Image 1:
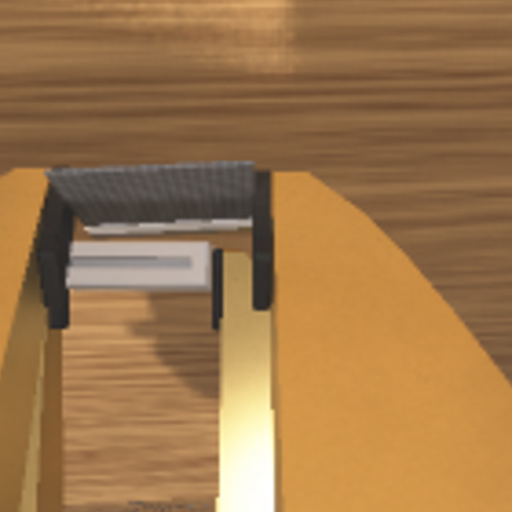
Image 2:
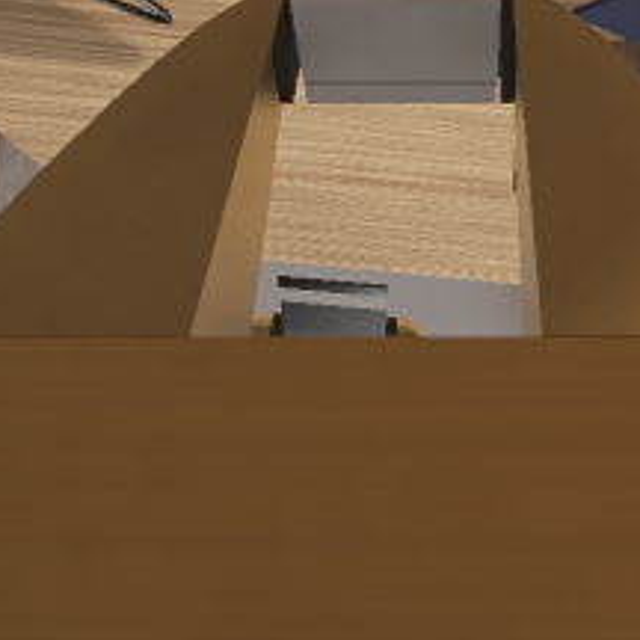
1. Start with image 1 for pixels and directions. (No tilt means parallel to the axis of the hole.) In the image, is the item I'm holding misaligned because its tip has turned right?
No

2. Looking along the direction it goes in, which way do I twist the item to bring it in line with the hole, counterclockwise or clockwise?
Twist it 3° clockwise.

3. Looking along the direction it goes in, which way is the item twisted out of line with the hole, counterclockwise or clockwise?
It's twisted 3° counterclockwise out of line.

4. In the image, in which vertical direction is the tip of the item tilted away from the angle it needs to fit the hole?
Down

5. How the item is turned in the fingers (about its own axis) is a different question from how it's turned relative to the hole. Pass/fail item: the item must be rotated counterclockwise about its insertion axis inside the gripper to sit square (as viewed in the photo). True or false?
False

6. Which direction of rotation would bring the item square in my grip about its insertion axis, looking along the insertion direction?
Clockwise

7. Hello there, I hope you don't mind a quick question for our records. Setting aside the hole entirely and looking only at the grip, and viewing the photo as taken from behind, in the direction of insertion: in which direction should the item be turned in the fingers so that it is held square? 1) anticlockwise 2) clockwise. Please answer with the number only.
2

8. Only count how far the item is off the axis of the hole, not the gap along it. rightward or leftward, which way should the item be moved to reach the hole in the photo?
leftward
